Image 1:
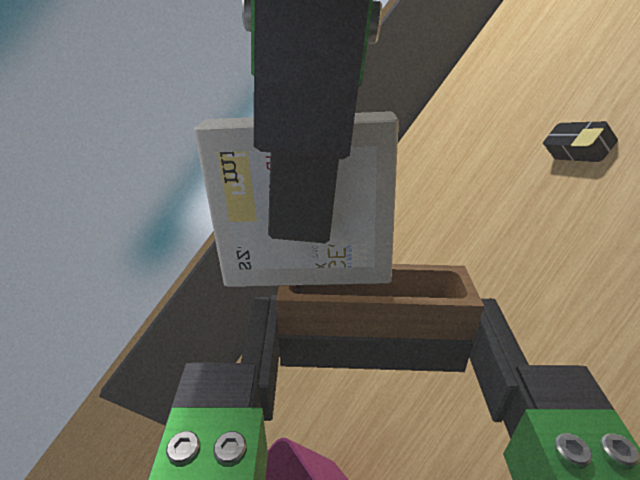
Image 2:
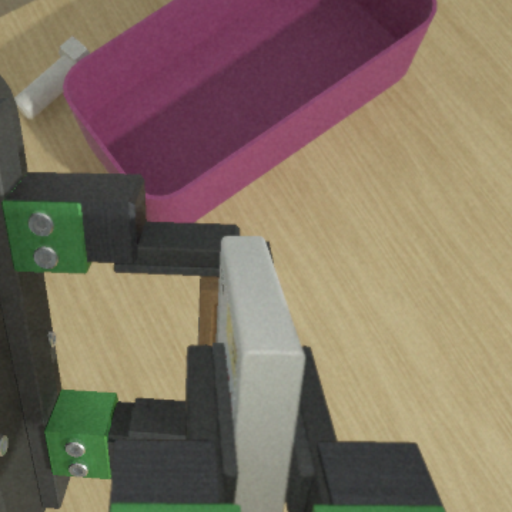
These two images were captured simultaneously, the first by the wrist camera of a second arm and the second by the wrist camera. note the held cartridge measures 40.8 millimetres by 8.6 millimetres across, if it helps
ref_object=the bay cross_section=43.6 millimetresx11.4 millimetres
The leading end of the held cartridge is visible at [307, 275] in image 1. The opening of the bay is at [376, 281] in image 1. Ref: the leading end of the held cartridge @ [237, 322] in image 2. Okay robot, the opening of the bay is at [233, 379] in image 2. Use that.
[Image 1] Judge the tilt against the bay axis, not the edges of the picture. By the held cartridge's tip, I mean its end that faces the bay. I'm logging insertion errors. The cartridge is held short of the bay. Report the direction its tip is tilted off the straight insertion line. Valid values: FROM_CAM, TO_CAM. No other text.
TO_CAM
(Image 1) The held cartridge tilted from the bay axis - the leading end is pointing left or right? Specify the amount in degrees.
3.4° right
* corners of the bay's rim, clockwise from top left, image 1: [292, 266], [457, 270], [470, 298], [287, 293]
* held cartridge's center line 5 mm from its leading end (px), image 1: [306, 258]
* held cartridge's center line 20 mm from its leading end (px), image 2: [248, 384]
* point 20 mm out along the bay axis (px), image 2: [237, 448]
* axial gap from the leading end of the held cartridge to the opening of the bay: 1.5 mm
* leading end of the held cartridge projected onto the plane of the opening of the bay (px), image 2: [236, 318]
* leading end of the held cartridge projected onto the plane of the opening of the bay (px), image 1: [307, 280]
